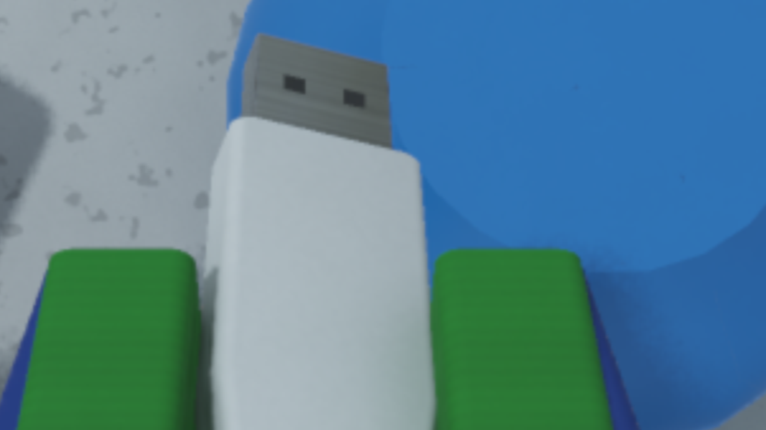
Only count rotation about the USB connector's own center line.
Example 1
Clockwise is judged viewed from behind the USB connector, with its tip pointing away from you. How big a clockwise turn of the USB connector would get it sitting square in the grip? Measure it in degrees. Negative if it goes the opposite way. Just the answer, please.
-18
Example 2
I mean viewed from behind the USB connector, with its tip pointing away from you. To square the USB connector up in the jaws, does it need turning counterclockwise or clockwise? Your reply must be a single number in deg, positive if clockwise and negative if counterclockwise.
-18
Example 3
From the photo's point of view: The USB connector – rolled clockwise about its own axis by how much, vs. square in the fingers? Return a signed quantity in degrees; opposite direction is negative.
18
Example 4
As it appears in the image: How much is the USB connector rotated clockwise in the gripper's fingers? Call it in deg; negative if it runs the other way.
18
